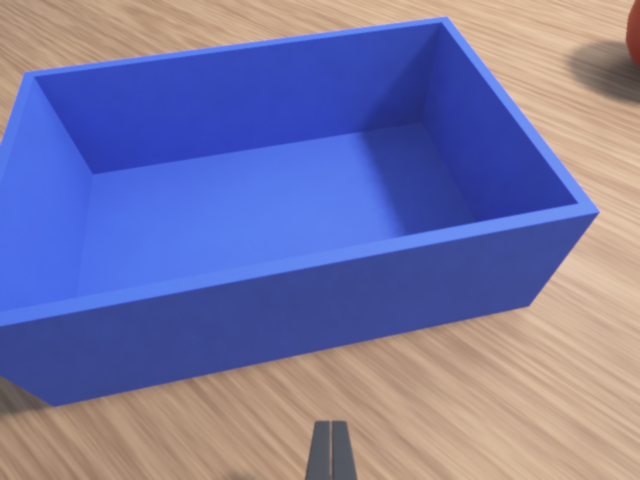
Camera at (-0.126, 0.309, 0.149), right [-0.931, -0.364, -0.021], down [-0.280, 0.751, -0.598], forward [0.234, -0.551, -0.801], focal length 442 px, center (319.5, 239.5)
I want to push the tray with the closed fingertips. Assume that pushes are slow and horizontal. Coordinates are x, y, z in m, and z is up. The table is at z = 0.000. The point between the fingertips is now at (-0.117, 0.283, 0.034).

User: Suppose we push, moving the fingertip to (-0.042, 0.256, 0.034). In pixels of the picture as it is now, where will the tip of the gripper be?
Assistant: (139, 256)

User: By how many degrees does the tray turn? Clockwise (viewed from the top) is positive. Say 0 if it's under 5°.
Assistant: 18
